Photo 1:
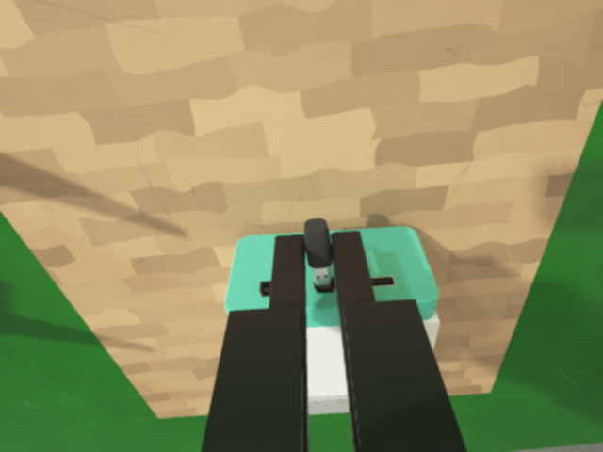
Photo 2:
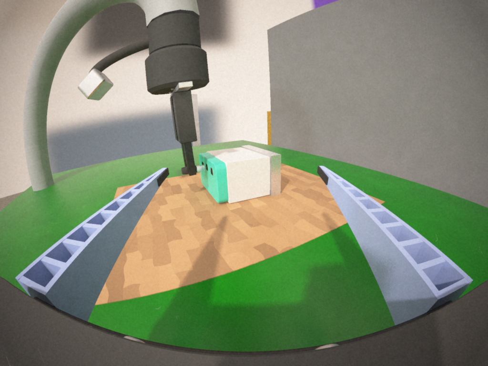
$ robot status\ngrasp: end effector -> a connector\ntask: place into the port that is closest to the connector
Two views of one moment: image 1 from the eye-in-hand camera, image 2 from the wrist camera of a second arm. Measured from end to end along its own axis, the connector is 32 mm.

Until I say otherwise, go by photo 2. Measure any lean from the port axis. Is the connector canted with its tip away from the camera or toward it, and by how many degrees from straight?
Tip away from the camera, 3°
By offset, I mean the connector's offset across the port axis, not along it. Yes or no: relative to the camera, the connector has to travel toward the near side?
No
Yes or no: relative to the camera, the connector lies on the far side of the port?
No
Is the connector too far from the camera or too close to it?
Too close to the camera, by 1.0 mm.
